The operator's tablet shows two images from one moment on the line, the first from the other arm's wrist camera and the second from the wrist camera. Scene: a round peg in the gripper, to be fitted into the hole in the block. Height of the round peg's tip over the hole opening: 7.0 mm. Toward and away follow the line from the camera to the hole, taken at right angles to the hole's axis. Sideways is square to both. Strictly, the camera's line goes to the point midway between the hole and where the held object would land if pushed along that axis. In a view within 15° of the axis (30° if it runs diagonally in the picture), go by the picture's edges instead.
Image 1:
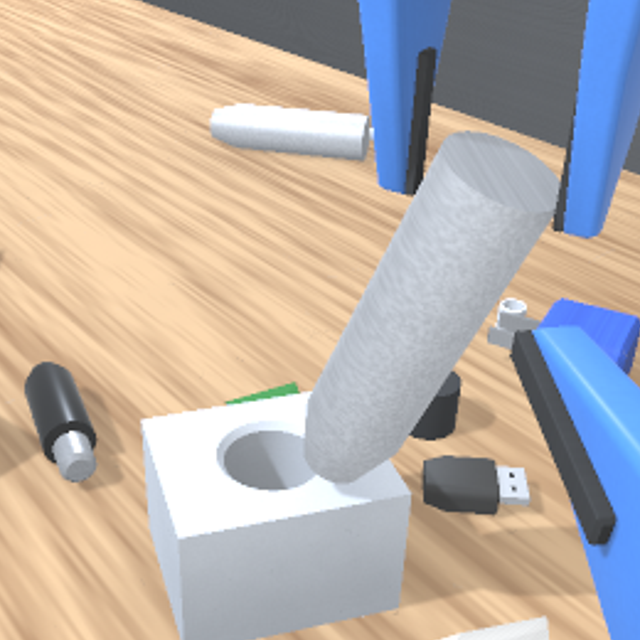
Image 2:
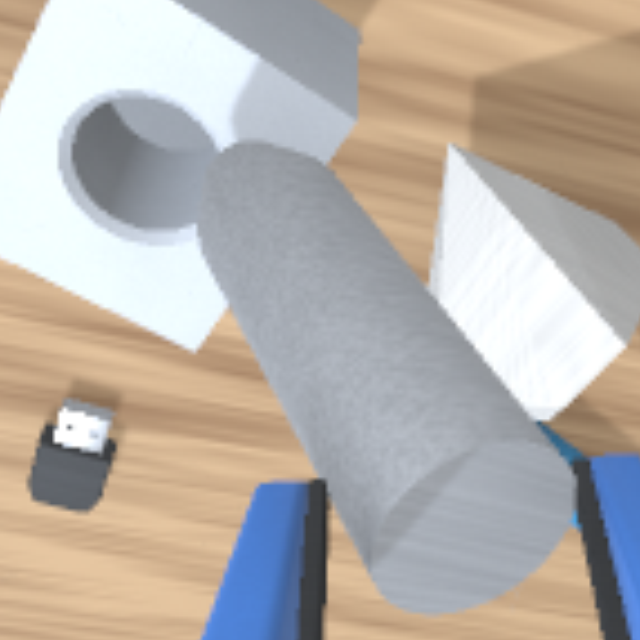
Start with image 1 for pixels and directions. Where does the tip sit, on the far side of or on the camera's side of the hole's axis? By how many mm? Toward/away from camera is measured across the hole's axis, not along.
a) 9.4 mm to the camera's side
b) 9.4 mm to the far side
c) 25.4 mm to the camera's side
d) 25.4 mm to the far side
a
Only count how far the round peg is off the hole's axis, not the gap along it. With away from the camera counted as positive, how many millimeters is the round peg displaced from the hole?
-9.4 mm
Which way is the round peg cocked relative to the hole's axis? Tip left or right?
left
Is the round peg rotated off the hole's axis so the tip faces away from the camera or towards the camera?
away
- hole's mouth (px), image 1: [271, 453]
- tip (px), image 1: [333, 457]
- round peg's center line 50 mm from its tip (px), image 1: [418, 312]
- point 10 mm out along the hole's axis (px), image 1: [272, 422]
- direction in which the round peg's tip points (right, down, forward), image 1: [-0.28, 0.69, 0.67]
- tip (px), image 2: [249, 185]
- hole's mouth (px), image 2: [146, 172]
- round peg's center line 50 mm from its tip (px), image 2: [355, 347]
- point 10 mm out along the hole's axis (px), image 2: [137, 202]
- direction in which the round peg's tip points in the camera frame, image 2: [-0.42, -0.61, 0.67]
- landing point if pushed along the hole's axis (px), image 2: [253, 165]
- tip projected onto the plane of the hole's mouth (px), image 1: [332, 480]
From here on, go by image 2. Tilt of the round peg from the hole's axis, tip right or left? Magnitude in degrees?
left, 19°
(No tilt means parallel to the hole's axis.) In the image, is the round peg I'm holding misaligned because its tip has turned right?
No
